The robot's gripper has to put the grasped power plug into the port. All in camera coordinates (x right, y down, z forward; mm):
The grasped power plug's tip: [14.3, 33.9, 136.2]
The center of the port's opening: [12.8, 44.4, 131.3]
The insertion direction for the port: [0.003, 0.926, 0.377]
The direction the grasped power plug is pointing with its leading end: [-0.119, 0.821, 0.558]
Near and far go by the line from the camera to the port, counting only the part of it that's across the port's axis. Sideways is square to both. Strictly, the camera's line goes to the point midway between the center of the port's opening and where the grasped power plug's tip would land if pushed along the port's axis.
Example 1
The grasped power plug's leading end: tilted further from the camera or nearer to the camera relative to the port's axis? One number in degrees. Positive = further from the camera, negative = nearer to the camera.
11
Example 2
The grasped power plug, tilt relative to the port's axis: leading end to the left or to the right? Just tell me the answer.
left
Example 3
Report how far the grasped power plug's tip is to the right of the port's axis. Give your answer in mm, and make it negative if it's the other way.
0.5
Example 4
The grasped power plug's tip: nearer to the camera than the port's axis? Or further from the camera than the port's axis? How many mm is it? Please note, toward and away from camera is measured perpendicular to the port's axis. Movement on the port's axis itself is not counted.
8.6 mm further
